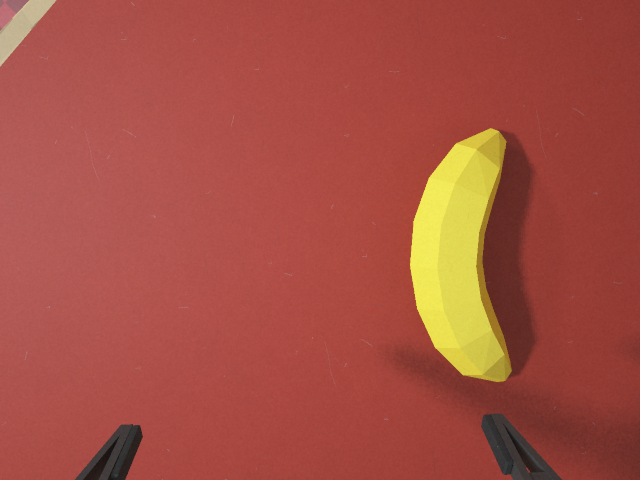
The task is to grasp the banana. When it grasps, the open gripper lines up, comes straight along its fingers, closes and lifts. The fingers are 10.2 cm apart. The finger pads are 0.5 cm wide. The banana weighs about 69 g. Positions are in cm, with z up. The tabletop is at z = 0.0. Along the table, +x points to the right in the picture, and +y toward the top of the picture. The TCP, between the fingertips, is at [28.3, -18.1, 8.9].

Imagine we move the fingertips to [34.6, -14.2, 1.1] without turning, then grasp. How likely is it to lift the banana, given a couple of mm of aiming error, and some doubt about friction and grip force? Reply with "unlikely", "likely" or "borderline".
likely
